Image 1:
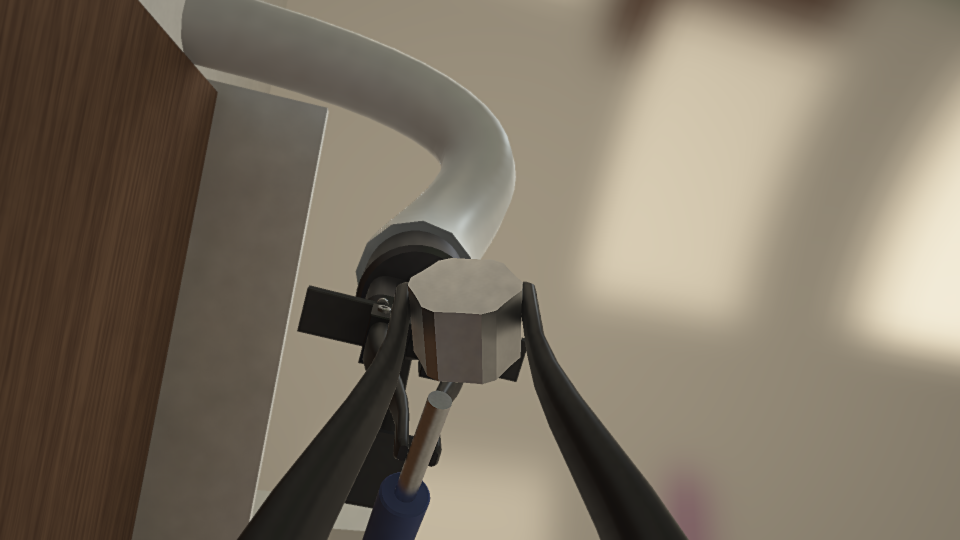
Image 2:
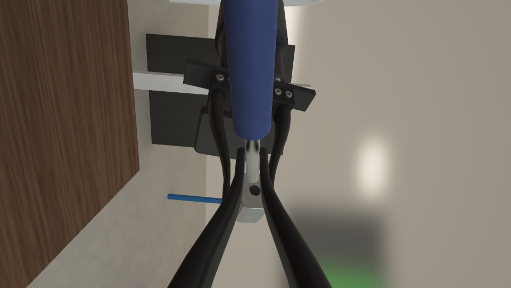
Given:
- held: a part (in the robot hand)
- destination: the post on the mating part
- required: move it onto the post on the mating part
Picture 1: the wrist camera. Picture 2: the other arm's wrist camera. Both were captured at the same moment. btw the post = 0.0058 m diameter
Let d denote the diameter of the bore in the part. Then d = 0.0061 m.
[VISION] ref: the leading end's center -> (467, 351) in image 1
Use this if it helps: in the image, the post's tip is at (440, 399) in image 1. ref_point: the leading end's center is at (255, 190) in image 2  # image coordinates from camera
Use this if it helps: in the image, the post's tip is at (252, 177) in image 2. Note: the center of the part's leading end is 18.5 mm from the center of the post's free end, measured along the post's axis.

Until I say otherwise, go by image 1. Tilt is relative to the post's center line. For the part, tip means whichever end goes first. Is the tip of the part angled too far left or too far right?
Too far right
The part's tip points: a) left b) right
b
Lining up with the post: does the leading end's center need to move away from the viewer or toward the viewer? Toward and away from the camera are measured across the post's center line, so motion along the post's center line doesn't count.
Away
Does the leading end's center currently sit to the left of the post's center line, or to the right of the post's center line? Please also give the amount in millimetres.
1.8 mm right
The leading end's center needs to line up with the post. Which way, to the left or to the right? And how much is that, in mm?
1.8 mm left
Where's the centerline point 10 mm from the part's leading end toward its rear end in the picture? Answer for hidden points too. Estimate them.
(466, 310)
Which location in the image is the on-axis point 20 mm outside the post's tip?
(465, 332)
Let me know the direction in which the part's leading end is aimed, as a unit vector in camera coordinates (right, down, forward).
[0.01, 0.87, 0.49]
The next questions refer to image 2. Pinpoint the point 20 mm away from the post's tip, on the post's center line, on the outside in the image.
(253, 198)
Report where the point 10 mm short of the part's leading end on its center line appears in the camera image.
(249, 199)
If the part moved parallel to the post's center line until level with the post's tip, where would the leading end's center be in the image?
(255, 170)
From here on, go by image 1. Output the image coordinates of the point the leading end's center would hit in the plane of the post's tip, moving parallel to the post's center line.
(443, 413)
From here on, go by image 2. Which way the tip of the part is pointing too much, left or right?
It points too much to the right.
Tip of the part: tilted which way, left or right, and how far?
18° to the right
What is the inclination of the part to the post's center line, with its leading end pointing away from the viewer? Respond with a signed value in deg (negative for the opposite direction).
1
